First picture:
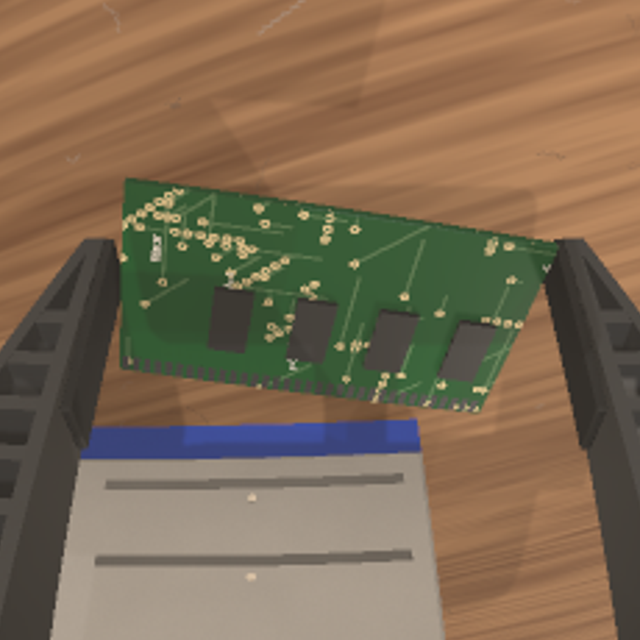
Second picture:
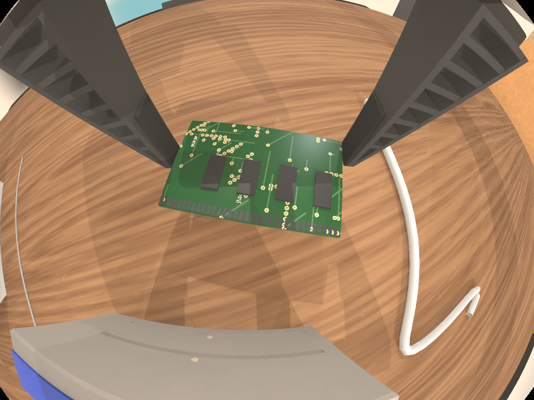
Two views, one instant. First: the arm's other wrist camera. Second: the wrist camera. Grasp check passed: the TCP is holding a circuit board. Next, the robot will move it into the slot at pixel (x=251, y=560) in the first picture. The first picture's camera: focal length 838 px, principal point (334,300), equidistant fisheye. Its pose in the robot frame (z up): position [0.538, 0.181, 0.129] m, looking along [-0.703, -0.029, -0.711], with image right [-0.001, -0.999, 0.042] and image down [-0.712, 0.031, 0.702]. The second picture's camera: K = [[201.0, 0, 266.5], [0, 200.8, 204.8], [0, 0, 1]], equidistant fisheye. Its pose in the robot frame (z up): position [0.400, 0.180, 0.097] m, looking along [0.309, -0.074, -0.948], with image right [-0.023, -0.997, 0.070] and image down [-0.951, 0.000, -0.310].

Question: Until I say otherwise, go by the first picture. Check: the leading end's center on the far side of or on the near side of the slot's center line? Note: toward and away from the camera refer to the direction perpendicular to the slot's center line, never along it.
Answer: Far side

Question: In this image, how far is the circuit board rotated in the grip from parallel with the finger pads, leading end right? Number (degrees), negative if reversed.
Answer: -11

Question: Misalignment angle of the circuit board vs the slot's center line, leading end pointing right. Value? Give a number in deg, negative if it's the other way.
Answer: -11

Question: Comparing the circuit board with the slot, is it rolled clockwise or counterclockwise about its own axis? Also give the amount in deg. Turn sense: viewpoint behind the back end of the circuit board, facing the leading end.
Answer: Clockwise, 2°

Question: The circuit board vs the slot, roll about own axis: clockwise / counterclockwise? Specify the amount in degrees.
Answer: Clockwise, 2°

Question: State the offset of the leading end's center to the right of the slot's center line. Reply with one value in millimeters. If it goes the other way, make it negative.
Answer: 14

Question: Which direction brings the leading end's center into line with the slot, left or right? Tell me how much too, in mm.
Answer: Left, 14 mm
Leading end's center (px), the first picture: (303,390)
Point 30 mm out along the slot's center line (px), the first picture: (238,487)
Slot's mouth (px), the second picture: (198,354)
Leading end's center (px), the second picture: (244,222)
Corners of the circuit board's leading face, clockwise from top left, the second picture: (160,206), (336,237), (335,237), (162,207)
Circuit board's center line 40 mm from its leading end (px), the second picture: (263,133)
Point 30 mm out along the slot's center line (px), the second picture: (195,252)
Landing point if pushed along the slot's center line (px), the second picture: (246,341)
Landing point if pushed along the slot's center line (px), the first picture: (309,506)

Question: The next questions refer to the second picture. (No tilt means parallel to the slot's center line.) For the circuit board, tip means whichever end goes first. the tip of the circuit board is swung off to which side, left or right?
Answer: left

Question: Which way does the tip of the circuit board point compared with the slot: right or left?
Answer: Left
